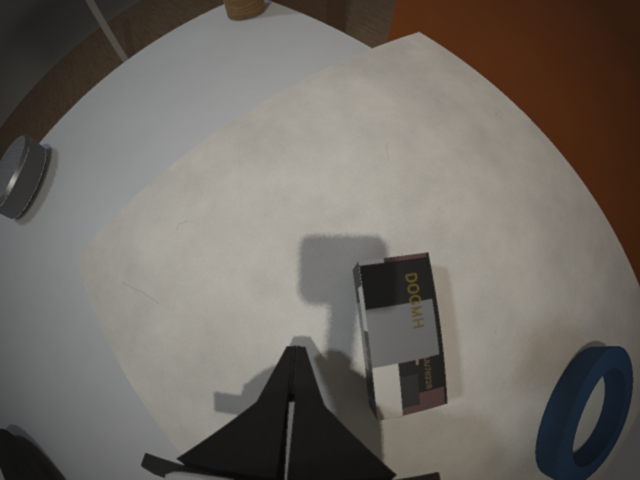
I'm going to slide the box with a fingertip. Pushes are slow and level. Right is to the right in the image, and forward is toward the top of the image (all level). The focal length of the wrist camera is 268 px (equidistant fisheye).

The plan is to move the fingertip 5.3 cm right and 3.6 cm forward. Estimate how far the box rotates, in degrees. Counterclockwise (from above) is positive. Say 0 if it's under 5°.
-39
